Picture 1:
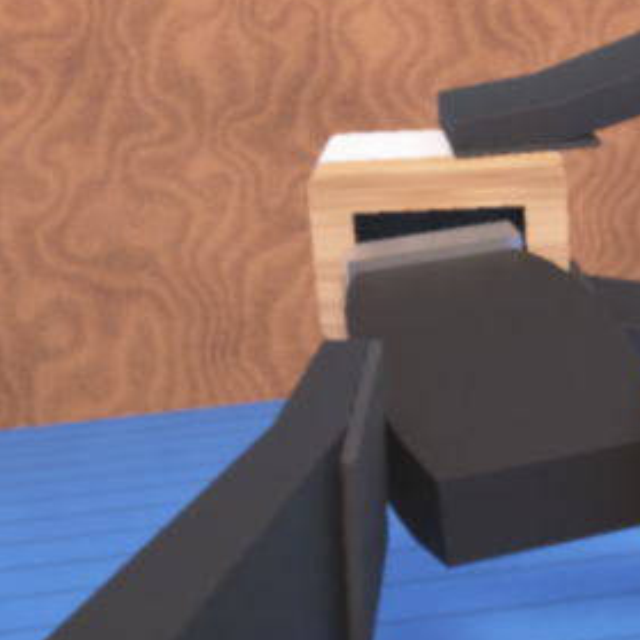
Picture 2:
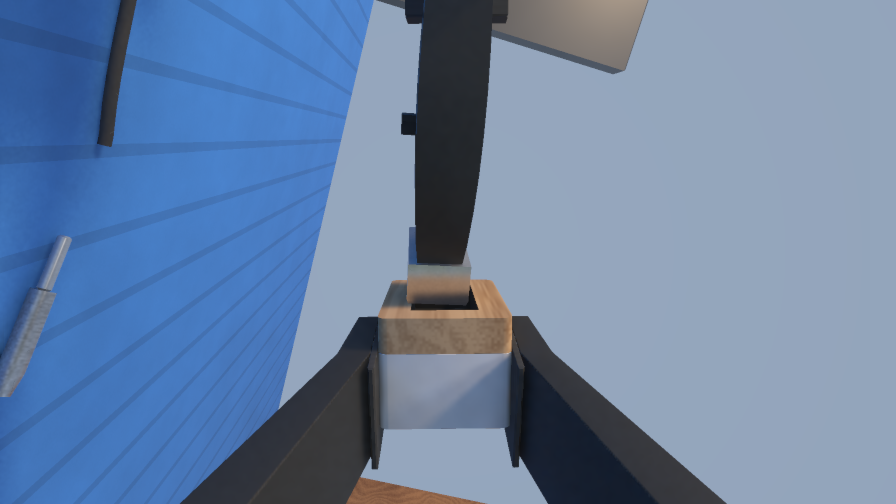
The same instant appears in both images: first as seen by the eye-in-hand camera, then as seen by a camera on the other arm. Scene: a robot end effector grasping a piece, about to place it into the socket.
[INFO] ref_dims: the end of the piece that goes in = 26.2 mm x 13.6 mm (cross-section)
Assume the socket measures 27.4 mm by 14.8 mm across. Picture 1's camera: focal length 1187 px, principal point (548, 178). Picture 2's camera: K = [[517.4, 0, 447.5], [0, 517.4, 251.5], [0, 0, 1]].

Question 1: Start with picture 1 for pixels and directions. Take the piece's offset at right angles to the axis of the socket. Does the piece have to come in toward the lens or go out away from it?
in
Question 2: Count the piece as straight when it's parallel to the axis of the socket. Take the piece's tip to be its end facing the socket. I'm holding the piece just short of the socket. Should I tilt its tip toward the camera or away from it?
Toward the camera.
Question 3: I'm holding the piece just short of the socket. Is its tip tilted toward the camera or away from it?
Away from the camera.
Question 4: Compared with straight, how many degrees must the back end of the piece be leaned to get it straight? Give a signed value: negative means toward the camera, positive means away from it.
+6°
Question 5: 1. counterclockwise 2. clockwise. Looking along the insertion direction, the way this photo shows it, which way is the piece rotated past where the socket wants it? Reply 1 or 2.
1
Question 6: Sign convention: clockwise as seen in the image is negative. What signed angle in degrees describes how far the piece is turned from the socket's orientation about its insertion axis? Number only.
2
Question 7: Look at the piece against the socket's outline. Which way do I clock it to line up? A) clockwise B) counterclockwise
A
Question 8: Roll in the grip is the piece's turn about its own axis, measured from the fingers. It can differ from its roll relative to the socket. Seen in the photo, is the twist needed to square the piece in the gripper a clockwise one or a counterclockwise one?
It's a clockwise twist.
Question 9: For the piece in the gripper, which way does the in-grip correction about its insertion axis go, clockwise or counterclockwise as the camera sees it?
clockwise
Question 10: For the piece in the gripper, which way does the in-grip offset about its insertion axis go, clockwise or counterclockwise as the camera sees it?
counterclockwise
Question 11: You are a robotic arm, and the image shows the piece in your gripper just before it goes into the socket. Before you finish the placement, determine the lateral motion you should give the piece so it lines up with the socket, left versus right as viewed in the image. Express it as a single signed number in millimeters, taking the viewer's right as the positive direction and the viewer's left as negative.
+1.3 mm
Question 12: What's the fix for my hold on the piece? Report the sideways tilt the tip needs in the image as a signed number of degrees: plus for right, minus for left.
11°
